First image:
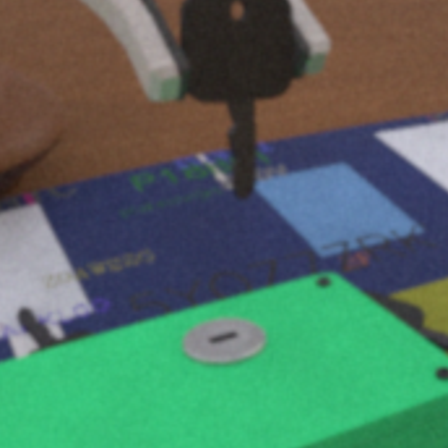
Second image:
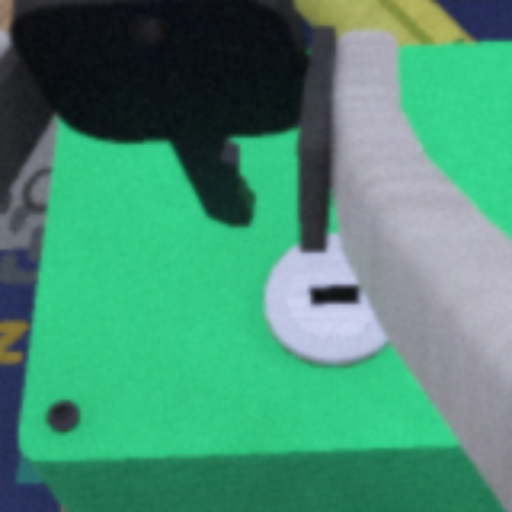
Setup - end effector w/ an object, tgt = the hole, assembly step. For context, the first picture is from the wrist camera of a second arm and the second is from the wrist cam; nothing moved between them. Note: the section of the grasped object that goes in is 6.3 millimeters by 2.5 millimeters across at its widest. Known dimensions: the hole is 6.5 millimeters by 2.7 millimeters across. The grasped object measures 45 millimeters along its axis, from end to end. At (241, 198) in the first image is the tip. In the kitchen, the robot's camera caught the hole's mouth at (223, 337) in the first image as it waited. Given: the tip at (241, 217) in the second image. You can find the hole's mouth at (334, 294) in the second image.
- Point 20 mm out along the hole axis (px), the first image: (216, 255)
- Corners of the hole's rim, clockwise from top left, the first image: (207, 338), (234, 331), (239, 336), (212, 344)
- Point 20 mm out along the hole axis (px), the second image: (325, 220)
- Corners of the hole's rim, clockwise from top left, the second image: (309, 286), (359, 284), (359, 303), (309, 305)
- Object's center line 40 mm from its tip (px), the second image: (150, 15)
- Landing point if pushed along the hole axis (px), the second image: (267, 329)
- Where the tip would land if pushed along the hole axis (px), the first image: (250, 319)

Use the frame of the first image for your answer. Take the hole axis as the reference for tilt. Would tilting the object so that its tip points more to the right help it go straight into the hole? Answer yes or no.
yes

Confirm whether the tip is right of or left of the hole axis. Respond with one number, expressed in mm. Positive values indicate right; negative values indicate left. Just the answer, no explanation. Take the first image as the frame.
6

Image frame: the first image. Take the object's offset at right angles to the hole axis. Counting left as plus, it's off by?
-6 mm

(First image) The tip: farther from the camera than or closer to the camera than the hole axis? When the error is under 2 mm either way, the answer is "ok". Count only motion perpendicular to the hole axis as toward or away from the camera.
Farther

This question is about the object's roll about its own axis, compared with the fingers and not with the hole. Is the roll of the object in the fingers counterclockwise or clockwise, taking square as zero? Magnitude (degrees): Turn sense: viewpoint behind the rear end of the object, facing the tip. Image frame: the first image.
0 degrees

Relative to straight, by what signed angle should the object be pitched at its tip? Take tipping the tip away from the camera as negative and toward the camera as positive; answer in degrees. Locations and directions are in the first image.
-5°

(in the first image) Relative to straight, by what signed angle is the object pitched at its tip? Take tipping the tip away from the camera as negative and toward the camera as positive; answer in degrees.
+5°
